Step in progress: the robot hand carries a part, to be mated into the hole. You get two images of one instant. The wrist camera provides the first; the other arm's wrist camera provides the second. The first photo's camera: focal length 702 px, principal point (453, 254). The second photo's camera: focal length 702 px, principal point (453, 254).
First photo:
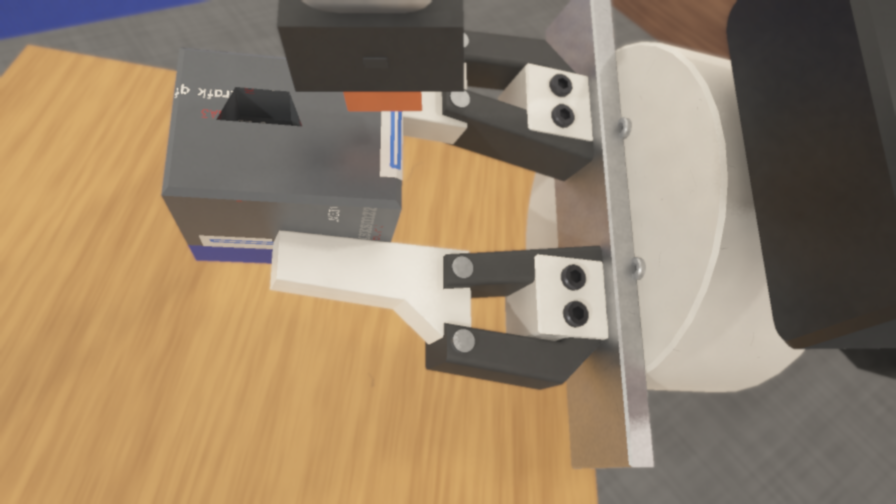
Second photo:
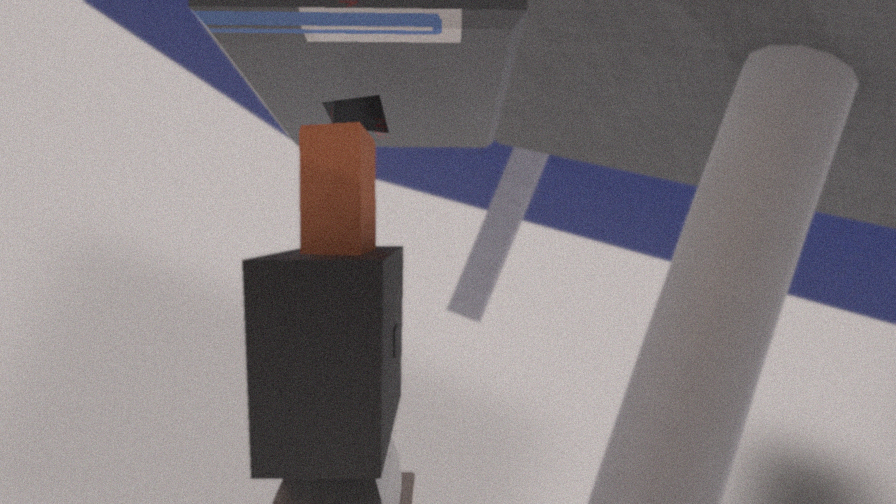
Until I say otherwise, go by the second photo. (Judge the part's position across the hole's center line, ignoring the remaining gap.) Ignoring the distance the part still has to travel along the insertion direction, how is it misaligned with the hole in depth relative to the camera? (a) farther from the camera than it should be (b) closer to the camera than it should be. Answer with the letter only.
b

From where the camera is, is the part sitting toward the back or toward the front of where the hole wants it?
front

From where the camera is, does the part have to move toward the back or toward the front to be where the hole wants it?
back

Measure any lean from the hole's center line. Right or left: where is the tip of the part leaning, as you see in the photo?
left

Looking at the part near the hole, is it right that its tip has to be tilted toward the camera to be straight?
No

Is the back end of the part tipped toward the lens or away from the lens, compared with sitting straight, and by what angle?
Away from the lens, 9.5°

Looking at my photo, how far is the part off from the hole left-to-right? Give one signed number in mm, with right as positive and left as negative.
-1.8 mm
